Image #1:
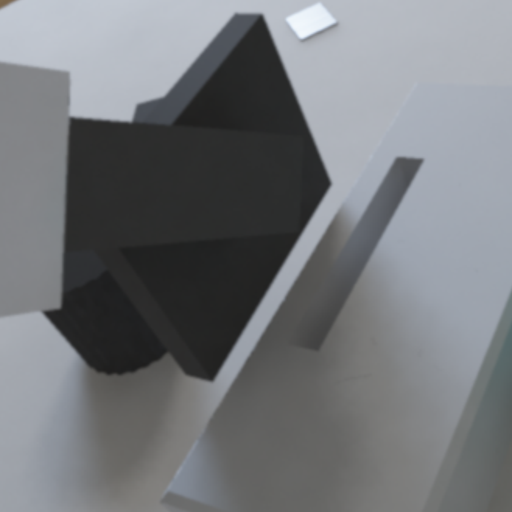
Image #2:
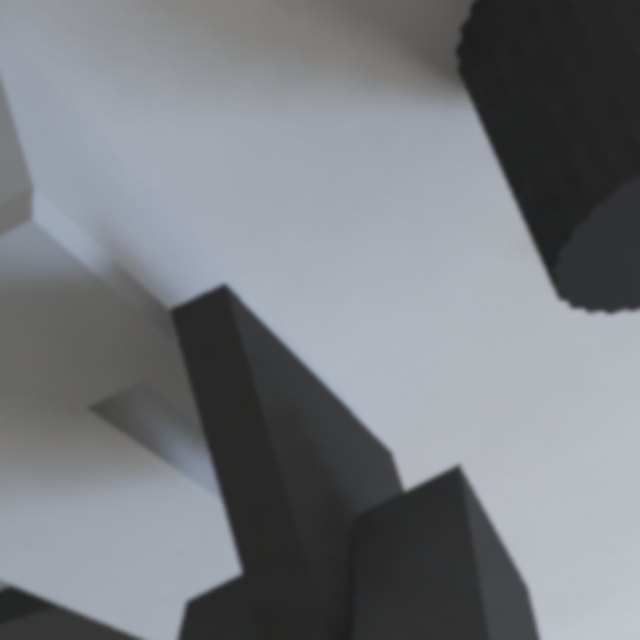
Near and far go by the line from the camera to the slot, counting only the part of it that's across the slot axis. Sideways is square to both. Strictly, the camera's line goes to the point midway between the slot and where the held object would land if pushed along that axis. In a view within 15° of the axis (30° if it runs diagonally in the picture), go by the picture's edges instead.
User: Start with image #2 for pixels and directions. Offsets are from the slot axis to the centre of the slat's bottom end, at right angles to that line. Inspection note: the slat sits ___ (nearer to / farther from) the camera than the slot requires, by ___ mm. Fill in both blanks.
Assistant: Nearer to, 17 mm

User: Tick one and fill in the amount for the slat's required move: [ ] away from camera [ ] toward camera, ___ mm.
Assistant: Away from camera, 17 mm

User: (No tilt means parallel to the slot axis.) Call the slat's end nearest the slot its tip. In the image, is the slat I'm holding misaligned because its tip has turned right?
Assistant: Yes

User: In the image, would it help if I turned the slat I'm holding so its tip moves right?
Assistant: No

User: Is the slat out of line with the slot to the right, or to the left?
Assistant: right
